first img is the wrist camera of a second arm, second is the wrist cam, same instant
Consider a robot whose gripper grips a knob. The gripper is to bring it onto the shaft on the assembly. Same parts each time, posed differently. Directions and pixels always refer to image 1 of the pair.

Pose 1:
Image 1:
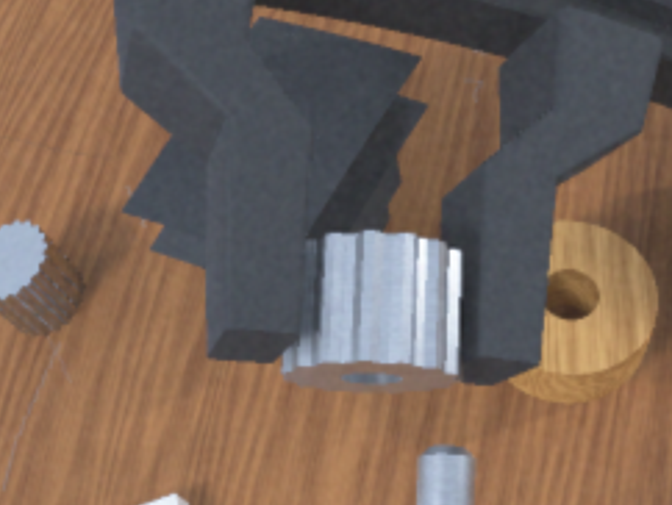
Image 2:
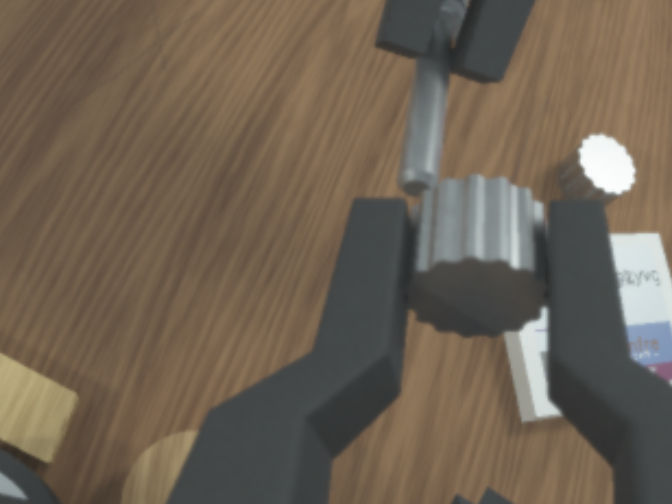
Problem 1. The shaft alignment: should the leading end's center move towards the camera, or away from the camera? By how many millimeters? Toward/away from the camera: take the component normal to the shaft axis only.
4.6 mm away
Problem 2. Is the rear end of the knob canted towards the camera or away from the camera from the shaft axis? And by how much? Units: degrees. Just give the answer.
2 deg towards
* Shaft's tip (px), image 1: (447, 448)
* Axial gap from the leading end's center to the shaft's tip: 7.1 mm

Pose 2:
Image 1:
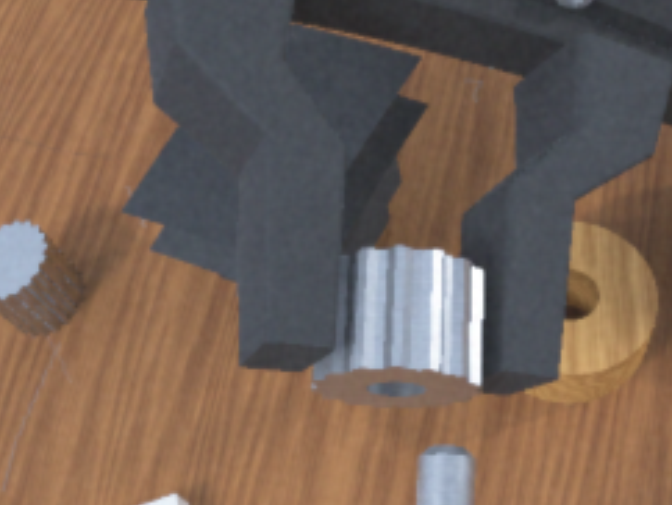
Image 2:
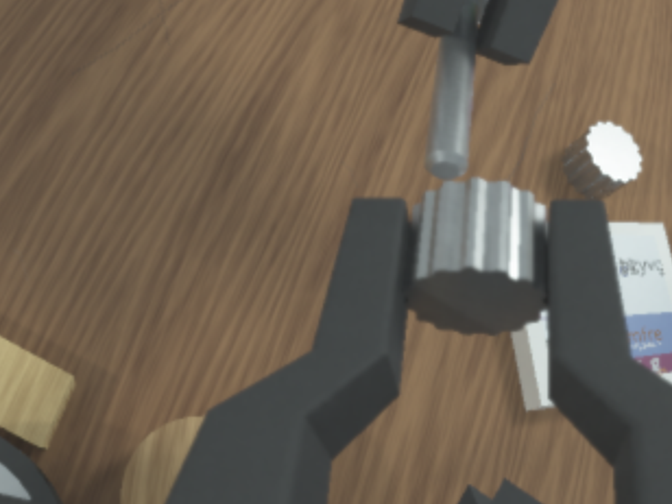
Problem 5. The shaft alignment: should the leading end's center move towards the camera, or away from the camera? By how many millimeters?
0.5 mm towards
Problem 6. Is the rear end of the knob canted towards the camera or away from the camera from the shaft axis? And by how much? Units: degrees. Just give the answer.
2 deg away
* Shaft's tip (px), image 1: (447, 448)
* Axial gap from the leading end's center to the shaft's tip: 7.0 mm

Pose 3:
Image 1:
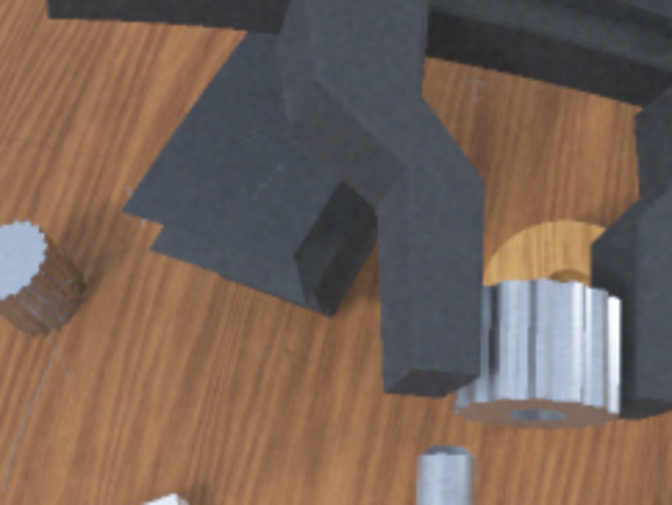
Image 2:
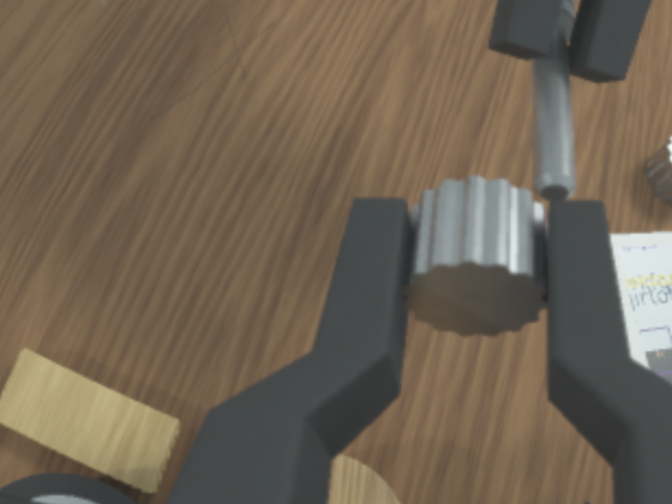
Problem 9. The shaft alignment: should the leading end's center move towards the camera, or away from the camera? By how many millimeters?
4.6 mm towards
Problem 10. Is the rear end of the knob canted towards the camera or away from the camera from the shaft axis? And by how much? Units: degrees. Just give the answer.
0 deg
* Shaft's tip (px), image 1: (447, 448)
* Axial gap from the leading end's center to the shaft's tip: 5.2 mm

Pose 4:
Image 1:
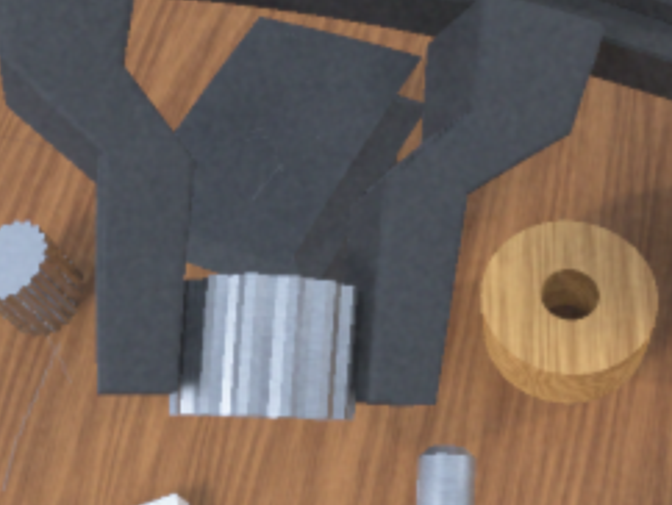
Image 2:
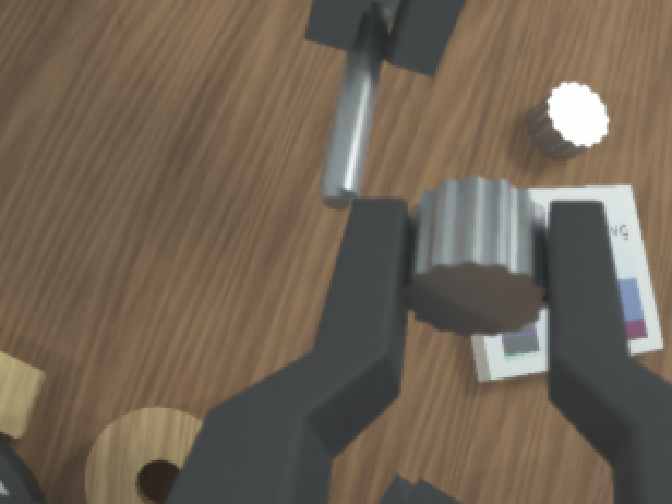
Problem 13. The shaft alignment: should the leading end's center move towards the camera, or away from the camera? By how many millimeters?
6.4 mm away
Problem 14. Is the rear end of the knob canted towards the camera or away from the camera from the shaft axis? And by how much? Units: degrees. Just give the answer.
9 deg towards
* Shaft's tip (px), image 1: (447, 448)
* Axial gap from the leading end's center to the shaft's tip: 2.0 mm
